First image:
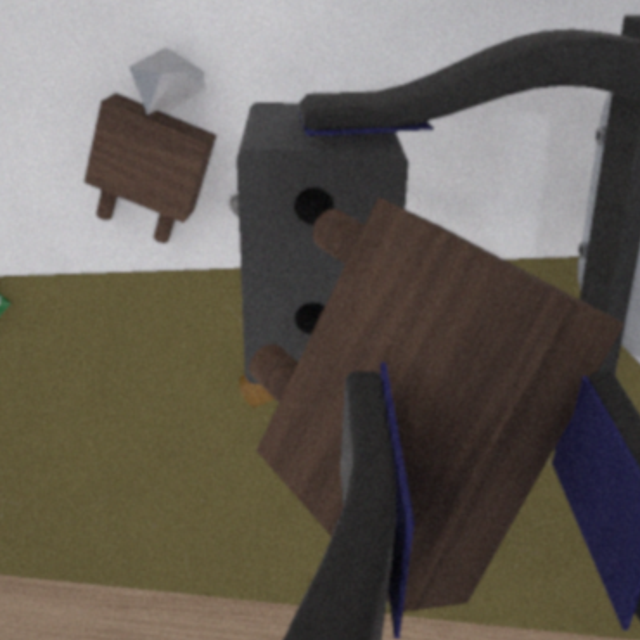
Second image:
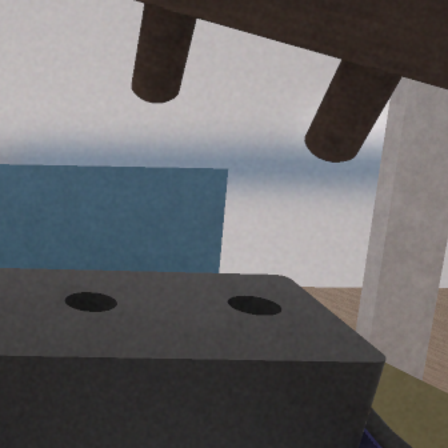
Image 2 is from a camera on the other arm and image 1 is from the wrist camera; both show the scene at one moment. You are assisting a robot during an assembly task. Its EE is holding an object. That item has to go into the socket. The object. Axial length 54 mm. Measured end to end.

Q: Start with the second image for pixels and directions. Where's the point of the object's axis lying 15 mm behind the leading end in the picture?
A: (274, 16)

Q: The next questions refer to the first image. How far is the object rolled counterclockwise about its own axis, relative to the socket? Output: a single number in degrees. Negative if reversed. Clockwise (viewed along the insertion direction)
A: -28.9

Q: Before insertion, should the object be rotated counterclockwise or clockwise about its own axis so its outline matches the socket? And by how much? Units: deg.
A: Counterclockwise, 28.9 deg

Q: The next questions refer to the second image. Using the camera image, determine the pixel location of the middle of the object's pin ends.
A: (238, 118)

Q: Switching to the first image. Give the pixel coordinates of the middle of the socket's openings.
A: (313, 264)

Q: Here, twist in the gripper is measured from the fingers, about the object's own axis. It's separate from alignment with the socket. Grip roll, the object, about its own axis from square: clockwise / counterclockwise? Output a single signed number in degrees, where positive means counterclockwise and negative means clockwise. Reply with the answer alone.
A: -28.5

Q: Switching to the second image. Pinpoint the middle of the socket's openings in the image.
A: (173, 303)

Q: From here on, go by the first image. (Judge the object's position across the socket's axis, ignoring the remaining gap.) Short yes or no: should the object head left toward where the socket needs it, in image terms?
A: No

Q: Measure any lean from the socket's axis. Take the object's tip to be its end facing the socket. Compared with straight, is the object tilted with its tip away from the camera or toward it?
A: It's tilted with its tip toward the camera.

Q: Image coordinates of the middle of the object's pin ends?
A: (296, 295)

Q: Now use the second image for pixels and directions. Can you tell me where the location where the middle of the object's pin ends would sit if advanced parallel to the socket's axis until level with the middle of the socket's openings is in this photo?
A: (209, 296)

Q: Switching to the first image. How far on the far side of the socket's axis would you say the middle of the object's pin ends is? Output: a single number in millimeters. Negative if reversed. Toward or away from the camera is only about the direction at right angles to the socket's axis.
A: -7.0

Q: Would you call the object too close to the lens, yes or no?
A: Yes

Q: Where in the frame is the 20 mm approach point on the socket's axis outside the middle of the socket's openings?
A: (315, 308)

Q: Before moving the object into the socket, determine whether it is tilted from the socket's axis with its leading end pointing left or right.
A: Left

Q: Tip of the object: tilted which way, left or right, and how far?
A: 31.5° to the left

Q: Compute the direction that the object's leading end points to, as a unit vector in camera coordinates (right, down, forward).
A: [-0.60, -0.42, 0.68]

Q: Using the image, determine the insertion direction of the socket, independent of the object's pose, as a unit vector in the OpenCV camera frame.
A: [-0.09, -0.48, 0.87]

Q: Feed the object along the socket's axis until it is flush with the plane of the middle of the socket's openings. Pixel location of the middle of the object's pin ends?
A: (297, 234)

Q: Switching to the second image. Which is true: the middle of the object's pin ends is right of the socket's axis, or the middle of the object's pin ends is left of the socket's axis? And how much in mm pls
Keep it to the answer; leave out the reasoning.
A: Right, 5.6 mm

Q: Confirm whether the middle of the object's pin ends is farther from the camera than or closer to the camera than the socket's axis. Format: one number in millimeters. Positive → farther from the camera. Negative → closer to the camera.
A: 5.4

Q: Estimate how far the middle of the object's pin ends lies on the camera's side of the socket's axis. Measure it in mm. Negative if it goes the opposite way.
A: -5.4

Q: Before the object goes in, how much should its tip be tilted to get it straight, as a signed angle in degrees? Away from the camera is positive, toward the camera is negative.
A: -30.6°

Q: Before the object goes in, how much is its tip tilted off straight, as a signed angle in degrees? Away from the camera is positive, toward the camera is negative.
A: +30.6°
